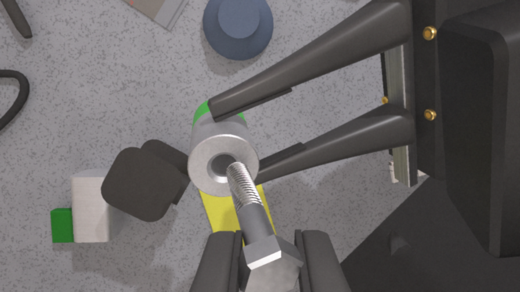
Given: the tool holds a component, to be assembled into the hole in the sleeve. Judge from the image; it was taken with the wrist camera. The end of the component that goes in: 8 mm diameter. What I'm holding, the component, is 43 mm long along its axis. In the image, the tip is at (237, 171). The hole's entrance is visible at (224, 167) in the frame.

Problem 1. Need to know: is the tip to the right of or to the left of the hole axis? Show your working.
Tip at (237, 171), hole at (224, 167)
Gap along the axis ≈ 2.8 mm
Pushed straight in, it lands at (236, 167)
Its miss has a component of 11.9 px to the right
Scale that way ≈ 2.9 px/mm
Offset = 11.9 / 2.9 = 4.1 mm
So: Right
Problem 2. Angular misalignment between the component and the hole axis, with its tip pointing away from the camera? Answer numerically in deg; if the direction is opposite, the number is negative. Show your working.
If it were straight, the component would be seen about 31° from end-on
It's seen about 33° from end-on
Its back end leans 33 - 31 = 2° further from the camera, so its tip points nearer to the camera
So: -2
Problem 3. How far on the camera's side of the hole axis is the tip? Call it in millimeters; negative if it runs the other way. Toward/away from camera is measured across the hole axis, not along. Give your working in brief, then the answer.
Tip at (237, 171), hole at (224, 167)
Gap along the axis ≈ 2.8 mm
Pushed straight in, it lands at (236, 167)
Its miss has a component of 1.2 px further from the camera
Scale that way ≈ 2.49 px/mm
Offset = 1.2 / 2.49 = 0.5 mm
So: -0.5
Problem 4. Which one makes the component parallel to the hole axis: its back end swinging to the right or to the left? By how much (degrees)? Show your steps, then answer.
Tip at (237, 171)
30 mm back along its center line: (258, 234)
If it were straight, that would be at (249, 233)
The difference has a component of 8.7 px to the right
At about 4.09 px/mm, that's 8.7 / 4.09 = 2.1 mm
Its back end leans asin(2.1 / 30) = 4° that way, so its tip points to the left
So: 4 degrees left
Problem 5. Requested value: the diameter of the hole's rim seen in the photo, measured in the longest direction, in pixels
27
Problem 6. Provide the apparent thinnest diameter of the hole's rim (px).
23
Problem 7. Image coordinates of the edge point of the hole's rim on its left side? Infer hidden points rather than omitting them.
(211, 170)
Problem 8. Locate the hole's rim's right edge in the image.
(237, 165)
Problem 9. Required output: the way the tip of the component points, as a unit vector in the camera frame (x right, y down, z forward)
[-0.24, -0.44, 0.87]
